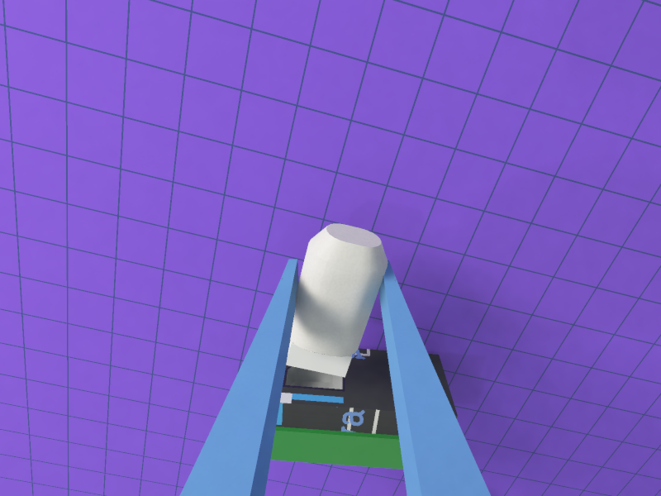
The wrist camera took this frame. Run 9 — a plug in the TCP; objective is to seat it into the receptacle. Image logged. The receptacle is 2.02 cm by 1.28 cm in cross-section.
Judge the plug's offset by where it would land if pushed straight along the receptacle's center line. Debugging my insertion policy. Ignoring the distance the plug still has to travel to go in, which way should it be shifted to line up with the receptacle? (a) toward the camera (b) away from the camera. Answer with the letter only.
b
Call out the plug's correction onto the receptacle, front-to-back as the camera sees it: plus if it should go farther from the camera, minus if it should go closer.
+6.5 mm
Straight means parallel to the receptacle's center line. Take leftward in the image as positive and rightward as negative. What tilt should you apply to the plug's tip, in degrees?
-9°
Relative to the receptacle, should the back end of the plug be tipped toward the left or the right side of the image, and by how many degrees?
Toward the left side, 9 degrees
